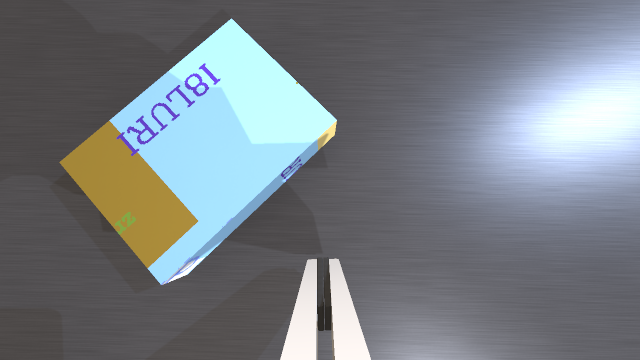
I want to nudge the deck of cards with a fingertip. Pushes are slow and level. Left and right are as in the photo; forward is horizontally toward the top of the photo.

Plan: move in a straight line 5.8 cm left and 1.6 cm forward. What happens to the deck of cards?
It slides, and turns clockwise by about 25° (seen from above).
